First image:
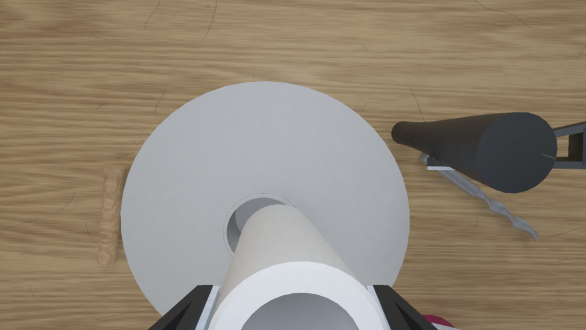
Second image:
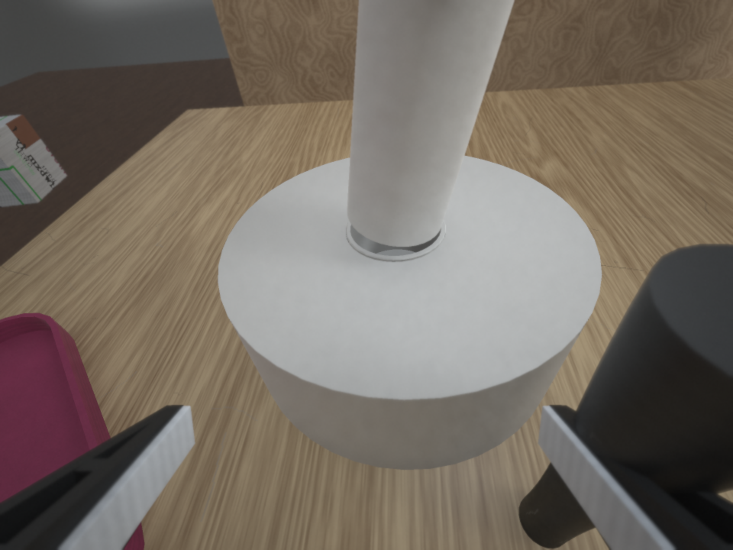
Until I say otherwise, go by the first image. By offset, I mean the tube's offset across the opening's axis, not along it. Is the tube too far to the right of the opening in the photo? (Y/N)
Y
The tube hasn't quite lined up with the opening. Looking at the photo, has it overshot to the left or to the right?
It has overshot to the right.
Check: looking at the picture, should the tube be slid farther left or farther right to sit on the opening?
Farther left
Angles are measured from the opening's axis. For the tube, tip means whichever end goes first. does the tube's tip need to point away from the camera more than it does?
no
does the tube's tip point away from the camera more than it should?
yes
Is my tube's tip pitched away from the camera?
Yes.
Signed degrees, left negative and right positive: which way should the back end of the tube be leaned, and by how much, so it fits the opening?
-3°
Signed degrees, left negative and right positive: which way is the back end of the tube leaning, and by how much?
+3°
